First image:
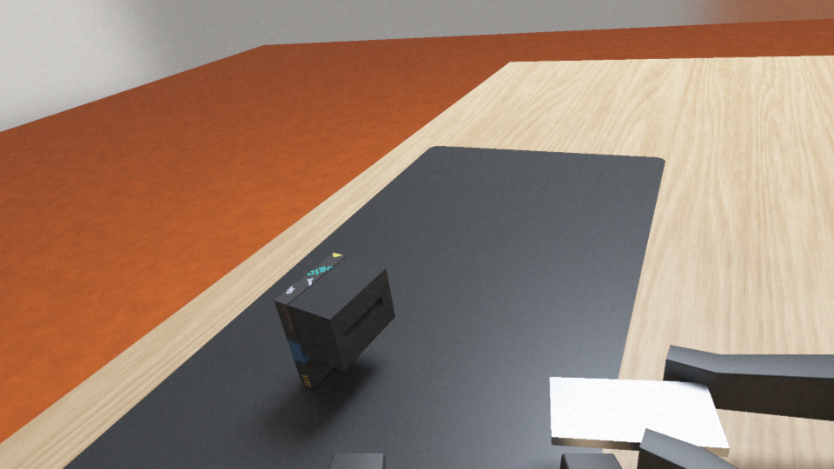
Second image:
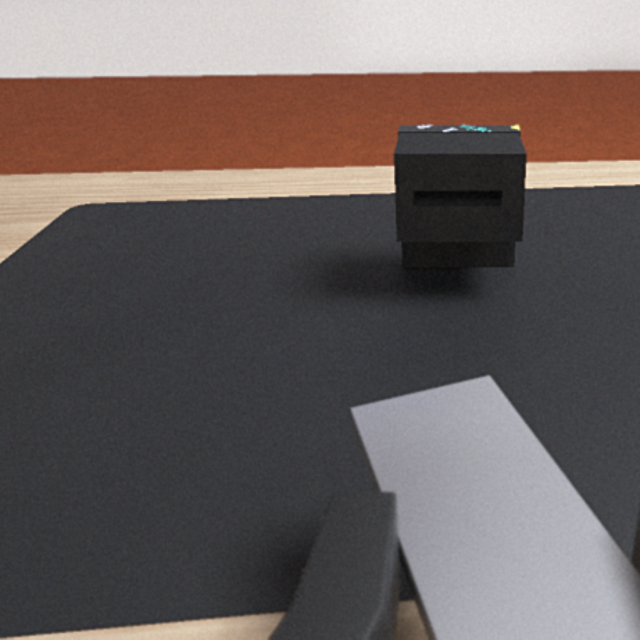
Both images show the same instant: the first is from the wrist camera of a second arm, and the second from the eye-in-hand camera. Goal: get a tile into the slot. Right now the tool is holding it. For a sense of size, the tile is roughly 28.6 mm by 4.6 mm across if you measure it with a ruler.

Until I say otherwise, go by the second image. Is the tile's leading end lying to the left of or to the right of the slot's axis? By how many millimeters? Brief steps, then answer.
Tip at (422, 400), slot at (457, 198)
Gap along the axis ≈ 94.7 mm
Pushed straight in, it lands at (433, 218)
Its miss has a component of 23.3 px left
Scale that way ≈ 3.01 px/mm
Offset = 23.3 / 3.01 = 7.7 mm
Answer: left, 7.7 mm
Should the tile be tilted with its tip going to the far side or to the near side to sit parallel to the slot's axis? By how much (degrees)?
near side, 2°
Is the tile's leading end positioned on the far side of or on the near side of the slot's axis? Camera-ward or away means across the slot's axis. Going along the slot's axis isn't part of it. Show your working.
The second image: tip at (422, 400), slot at (457, 198)
The first image: tip at (550, 409), slot at (364, 318)
Let g be the gap along the axis, d the offset away from the second image's camera, and s the offset to the right in the second image
s ≈ -7.7 mm
In the second image it looks 39.6 mm out along the axis: 0.35 g + 0.94 d + 0.05 s = 39.6
In the first image it looks 78.1 mm out along the axis: 0.83 g + 0.41 d + 0.39 s = 78.1
Solving: g = 94.0 mm, d = 7.5 mm
Answer: far side
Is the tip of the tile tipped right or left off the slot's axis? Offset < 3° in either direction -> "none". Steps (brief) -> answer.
Tip at (422, 400)
30 mm back along its center line: (484, 512)
If it were straight, that would be at (414, 526)
The difference has a component of 69.5 px right
At about 6.47 px/mm, that's 69.5 / 6.47 = 10.7 mm
Its tail end leans asin(10.7 / 30) = 21° that way, so its tip points left
Answer: left
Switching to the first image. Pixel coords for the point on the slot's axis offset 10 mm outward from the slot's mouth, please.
(381, 324)
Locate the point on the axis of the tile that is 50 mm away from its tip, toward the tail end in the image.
(694, 416)
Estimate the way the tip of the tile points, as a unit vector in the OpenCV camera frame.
[-0.97, 0.03, 0.24]
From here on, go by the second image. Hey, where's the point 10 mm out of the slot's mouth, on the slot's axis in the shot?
(457, 209)
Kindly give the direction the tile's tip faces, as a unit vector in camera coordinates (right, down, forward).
[-0.36, -0.34, 0.87]
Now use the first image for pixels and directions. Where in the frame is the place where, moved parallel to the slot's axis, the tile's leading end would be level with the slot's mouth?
(357, 340)
